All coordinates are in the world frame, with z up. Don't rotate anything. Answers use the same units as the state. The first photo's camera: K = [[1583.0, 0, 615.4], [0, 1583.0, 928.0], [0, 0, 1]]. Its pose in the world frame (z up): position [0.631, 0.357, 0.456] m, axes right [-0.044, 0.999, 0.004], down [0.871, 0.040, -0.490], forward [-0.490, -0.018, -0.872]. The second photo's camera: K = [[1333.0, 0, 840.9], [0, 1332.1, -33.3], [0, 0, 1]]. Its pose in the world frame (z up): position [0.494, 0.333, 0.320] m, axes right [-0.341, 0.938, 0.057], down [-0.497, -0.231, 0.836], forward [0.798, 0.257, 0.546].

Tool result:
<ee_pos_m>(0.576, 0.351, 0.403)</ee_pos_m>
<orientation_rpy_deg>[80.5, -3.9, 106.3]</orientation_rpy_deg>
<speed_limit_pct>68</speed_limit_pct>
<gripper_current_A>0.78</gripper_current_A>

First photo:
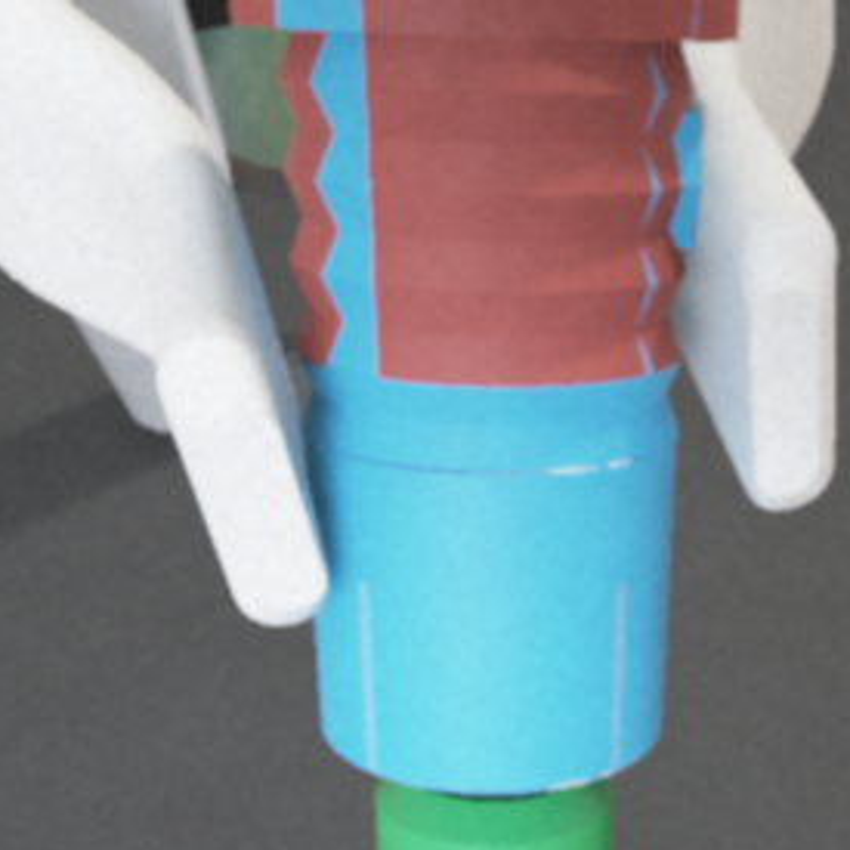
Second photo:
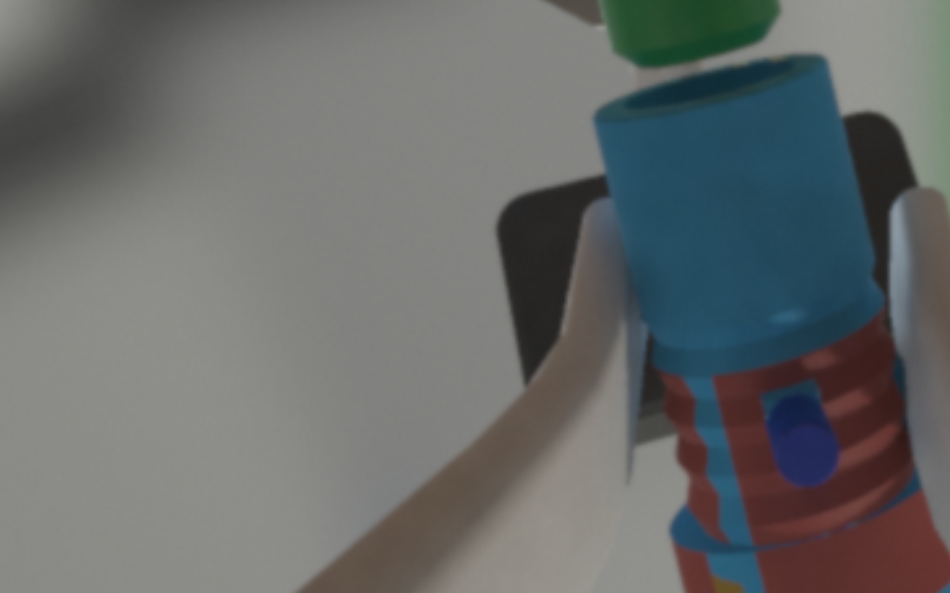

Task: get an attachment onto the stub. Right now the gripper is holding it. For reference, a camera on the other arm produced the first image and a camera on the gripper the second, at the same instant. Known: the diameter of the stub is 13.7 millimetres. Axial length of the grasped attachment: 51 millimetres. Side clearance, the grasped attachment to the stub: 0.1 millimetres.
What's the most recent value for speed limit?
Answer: 68%

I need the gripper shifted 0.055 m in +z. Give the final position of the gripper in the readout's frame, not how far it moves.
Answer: (0.576, 0.351, 0.458)
